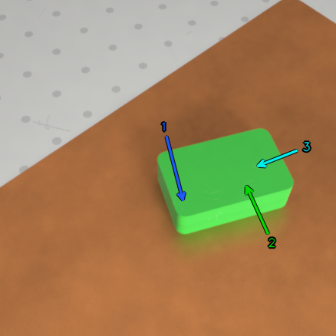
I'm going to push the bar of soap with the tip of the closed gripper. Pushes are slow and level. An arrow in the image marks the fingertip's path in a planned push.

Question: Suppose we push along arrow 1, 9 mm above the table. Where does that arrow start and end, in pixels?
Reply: From (166, 136) to (182, 199)

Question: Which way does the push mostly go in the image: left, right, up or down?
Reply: down

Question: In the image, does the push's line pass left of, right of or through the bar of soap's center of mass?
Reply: Left of it

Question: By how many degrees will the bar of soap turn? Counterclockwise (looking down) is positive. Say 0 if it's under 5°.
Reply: 34
